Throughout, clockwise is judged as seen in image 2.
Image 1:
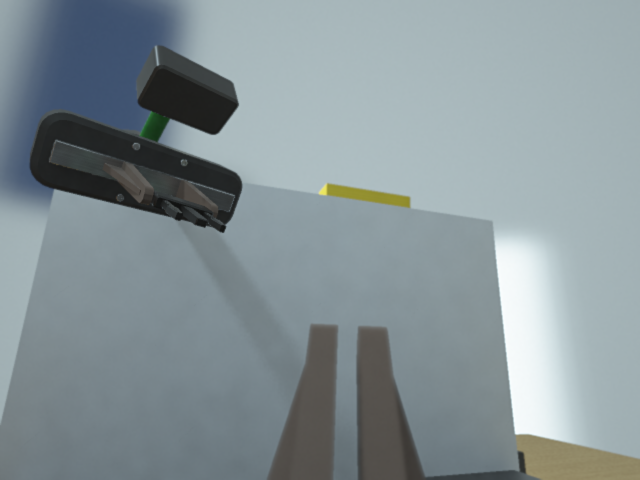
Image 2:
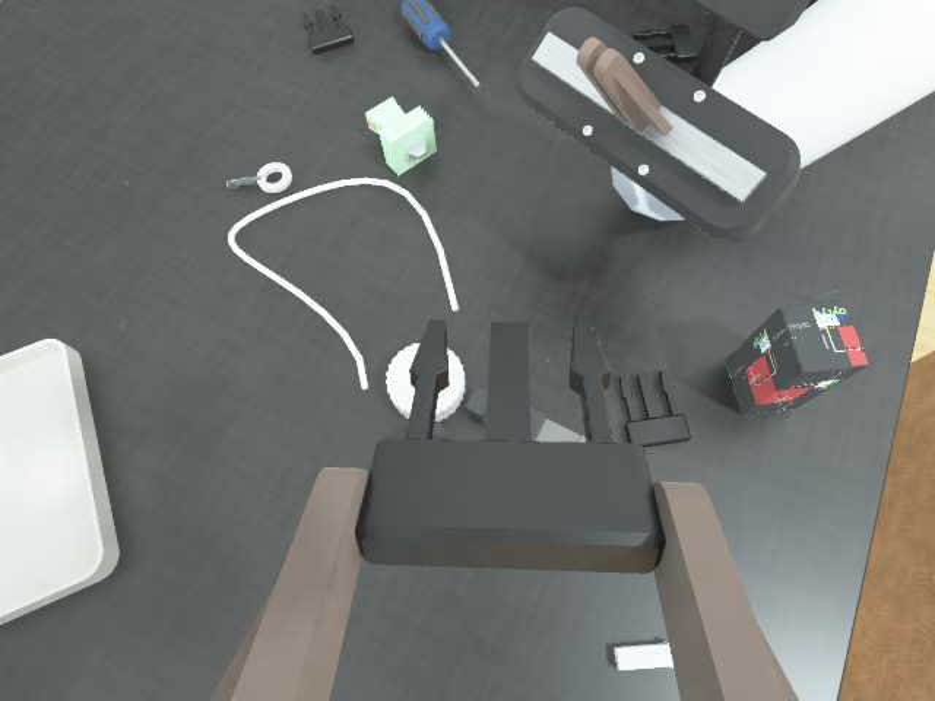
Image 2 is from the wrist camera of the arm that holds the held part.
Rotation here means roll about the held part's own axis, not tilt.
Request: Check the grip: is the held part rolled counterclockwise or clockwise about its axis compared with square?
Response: counterclockwise
